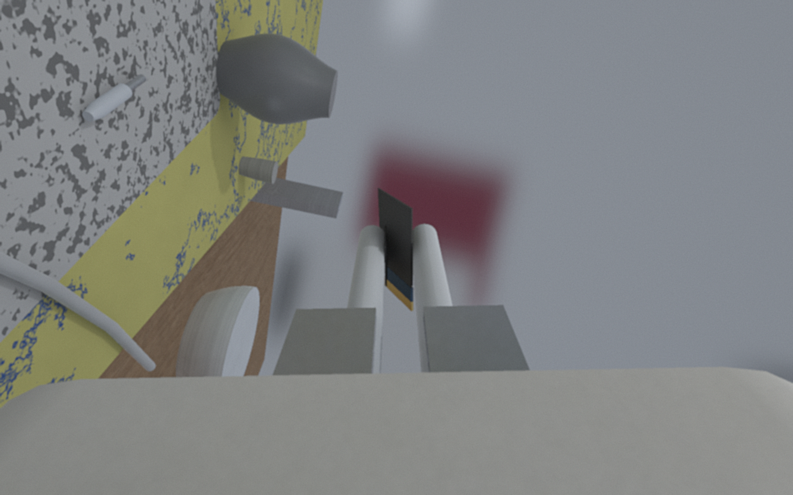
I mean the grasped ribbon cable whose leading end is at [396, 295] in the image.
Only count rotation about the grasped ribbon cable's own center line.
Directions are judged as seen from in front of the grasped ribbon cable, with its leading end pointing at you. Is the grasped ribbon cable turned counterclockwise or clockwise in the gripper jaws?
Clockwise
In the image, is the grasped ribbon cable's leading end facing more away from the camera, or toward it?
Away
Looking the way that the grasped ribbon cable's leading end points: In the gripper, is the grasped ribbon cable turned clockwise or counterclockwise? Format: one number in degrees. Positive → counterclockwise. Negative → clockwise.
30.0
